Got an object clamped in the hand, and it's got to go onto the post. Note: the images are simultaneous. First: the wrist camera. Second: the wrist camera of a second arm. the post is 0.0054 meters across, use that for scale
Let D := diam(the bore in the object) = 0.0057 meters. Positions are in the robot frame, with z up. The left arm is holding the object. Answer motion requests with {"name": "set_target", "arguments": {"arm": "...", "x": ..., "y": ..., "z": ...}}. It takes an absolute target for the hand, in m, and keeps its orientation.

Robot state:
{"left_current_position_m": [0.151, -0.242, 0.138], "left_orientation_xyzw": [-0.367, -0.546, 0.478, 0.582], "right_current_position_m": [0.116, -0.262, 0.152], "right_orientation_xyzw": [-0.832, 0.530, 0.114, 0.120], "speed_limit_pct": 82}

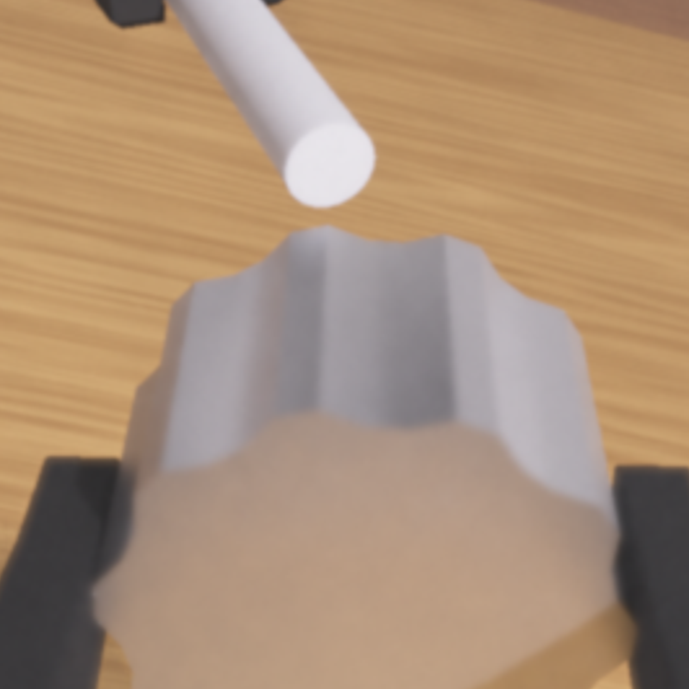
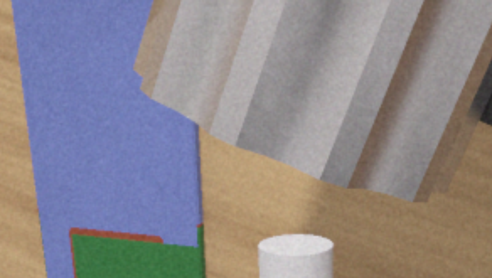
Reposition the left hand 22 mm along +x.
{"name": "set_target", "arguments": {"arm": "left", "x": 0.173, "y": -0.242, "z": 0.138}}
